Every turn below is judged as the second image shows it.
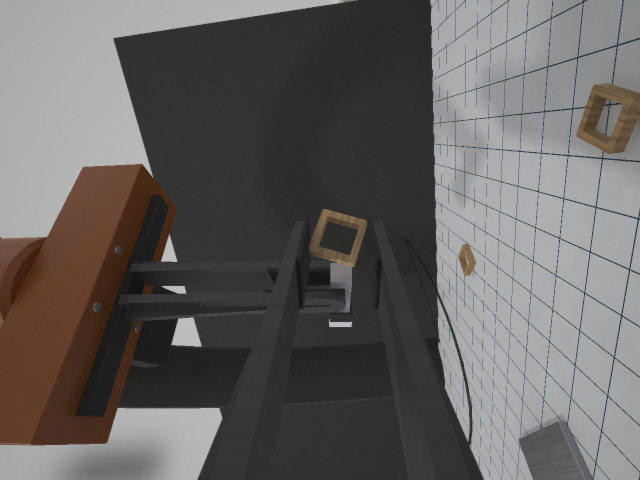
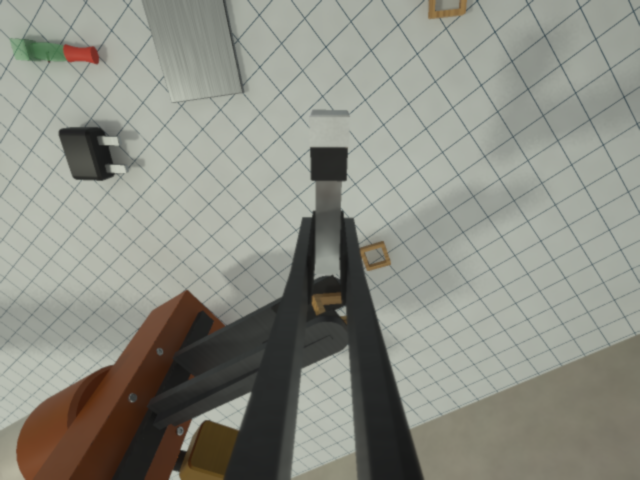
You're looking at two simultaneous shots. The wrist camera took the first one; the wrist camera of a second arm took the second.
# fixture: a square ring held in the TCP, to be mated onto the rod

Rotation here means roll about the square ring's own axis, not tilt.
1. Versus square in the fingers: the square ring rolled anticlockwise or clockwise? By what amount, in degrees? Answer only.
18° anticlockwise

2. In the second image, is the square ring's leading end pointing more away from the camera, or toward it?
Toward

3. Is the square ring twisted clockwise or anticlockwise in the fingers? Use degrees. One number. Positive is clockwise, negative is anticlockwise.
-18
